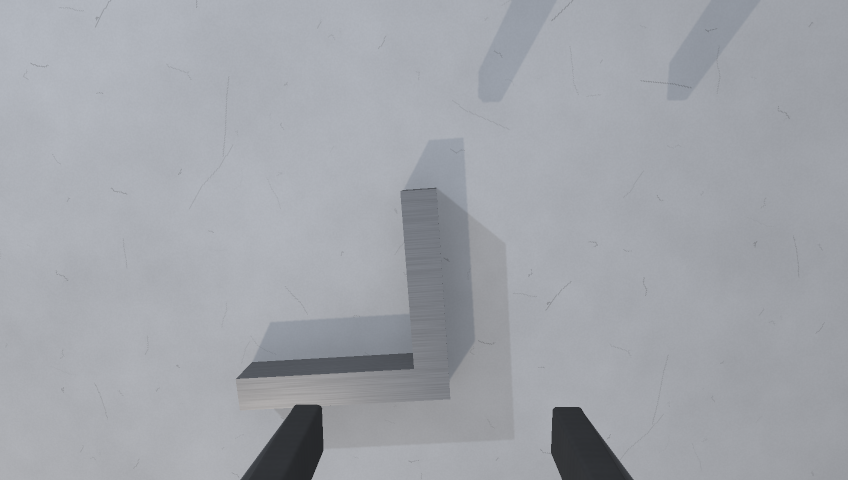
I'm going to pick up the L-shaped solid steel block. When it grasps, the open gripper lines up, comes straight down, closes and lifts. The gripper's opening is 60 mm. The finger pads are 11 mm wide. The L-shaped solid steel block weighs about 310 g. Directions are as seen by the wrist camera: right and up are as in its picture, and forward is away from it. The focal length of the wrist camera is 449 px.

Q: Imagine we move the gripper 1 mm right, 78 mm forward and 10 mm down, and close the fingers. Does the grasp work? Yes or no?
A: No
